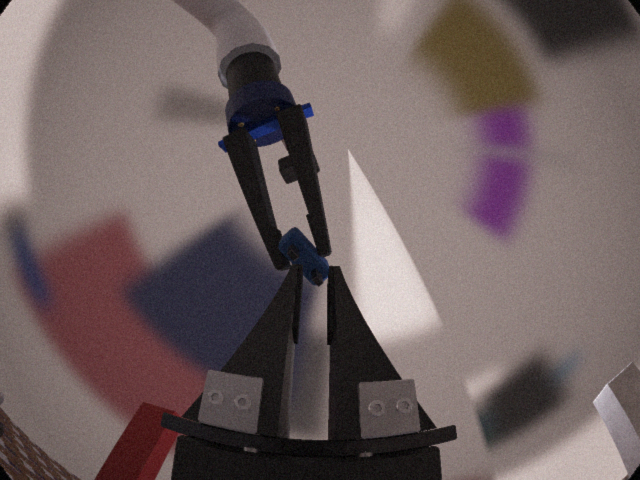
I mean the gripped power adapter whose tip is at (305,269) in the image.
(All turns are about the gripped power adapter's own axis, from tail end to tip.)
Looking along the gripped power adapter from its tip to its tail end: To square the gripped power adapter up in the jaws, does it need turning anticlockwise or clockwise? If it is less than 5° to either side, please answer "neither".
Clockwise
